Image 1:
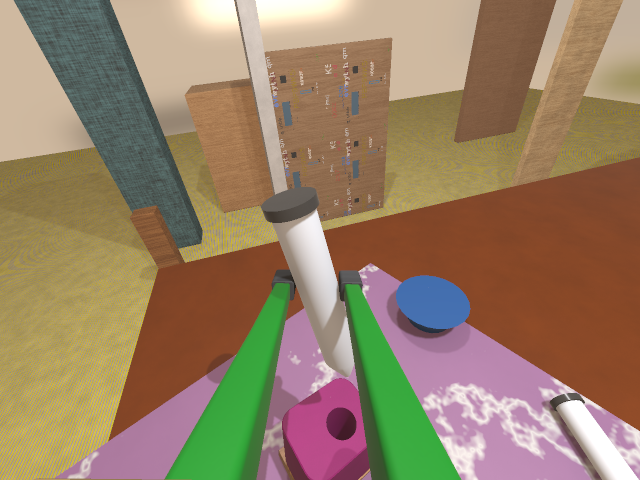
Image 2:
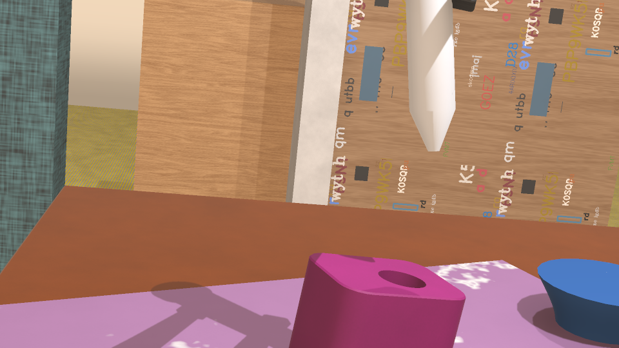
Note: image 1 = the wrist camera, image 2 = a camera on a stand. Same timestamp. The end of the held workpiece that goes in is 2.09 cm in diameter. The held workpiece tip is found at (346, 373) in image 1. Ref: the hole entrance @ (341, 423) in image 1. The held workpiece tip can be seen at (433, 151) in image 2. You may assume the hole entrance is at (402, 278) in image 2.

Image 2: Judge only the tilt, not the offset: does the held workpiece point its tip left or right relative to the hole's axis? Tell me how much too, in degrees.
right, 16°

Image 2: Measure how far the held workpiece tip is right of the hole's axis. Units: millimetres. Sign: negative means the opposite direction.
0.0
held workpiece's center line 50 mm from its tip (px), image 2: (430, 41)

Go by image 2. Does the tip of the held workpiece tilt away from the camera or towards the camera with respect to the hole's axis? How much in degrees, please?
towards, 3°

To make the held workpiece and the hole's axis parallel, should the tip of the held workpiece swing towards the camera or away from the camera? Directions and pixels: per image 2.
away
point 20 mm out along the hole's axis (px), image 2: (412, 238)
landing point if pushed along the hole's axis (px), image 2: (402, 278)
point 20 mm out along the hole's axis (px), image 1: (343, 409)
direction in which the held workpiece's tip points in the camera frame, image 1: [0.25, 0.84, 0.47]
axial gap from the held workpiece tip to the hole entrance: 62.1 mm
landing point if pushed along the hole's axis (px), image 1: (341, 421)
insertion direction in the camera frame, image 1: [-0.02, 0.85, 0.53]
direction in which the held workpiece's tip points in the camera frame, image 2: [0.04, 1.00, 0.08]
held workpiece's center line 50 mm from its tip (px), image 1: (328, 317)
